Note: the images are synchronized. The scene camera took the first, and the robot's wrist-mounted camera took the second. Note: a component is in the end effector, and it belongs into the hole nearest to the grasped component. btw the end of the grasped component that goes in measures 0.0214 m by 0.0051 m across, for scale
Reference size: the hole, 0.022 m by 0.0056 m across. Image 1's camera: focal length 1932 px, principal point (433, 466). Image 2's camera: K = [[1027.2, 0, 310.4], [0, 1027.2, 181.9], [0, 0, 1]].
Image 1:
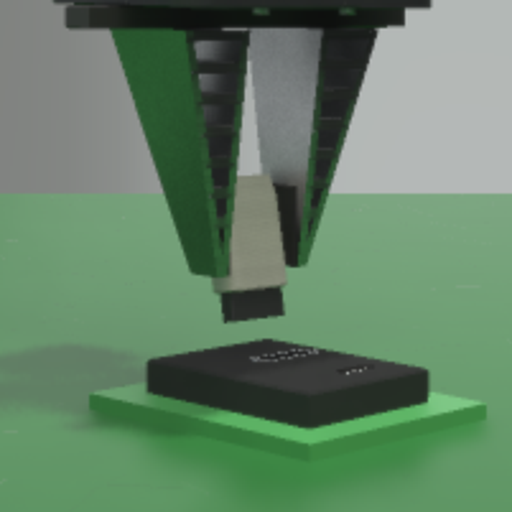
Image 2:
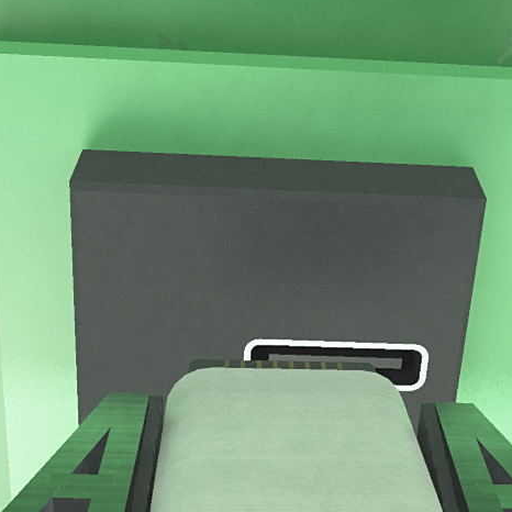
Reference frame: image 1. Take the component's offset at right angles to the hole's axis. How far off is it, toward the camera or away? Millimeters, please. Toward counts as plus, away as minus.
+1 mm

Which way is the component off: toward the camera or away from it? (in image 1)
Toward the camera, 1 mm.

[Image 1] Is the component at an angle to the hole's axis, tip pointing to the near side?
yes

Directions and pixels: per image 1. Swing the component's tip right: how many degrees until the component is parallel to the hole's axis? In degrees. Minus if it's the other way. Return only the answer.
-7

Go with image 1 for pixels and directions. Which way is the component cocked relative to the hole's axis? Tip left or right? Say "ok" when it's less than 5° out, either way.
right
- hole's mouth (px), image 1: (285, 355)
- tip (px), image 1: (254, 319)
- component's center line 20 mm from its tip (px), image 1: (245, 251)
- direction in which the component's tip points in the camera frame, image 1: [0.12, 0.99, 0.10]
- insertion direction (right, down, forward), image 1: [-0.02, 0.97, 0.24]
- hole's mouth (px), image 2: (335, 365)
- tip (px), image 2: (281, 380)
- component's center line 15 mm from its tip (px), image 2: (288, 442)
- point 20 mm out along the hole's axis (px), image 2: (346, 470)
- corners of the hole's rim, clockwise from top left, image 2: (250, 343), (423, 349), (418, 385), (249, 380)
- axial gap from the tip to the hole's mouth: 0.011 m
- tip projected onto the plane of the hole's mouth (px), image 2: (280, 328)
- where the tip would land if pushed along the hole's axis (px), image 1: (254, 356)

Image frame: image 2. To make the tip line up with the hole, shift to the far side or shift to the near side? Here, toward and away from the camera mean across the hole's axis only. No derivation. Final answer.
far side

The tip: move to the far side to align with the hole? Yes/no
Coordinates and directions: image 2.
yes
